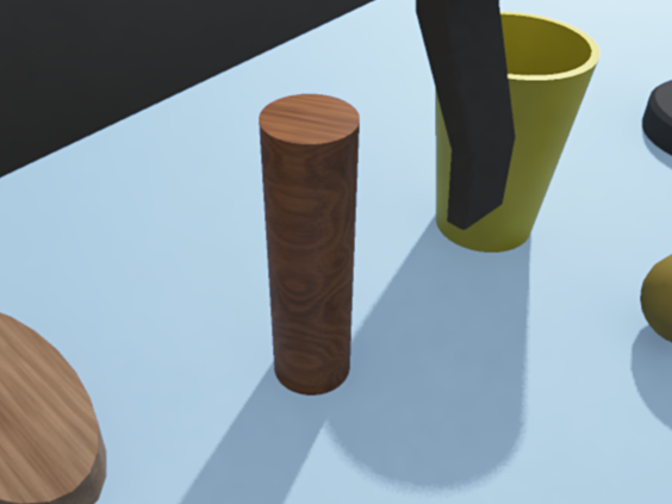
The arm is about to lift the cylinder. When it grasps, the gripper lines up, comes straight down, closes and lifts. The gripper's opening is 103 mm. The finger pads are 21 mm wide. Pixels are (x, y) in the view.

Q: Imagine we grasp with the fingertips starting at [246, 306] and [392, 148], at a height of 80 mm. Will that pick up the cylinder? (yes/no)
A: yes
